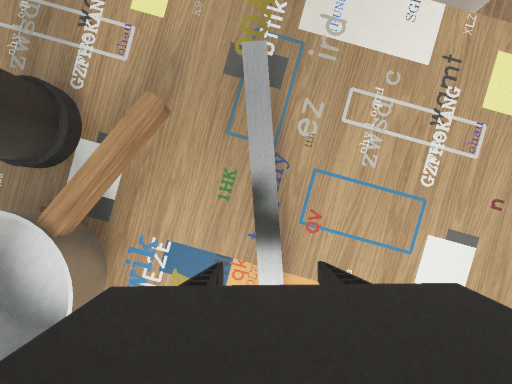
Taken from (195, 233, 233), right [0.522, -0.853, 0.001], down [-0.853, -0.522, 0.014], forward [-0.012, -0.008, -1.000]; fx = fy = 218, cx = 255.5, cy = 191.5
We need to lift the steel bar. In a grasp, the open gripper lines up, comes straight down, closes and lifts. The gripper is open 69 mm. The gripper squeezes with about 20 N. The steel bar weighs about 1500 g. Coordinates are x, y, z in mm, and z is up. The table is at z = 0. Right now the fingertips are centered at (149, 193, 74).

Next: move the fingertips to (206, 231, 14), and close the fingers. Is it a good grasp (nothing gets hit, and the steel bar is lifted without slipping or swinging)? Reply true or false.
true

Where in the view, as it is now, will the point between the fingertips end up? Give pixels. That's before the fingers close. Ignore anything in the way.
(263, 180)

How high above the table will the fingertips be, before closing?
14 mm
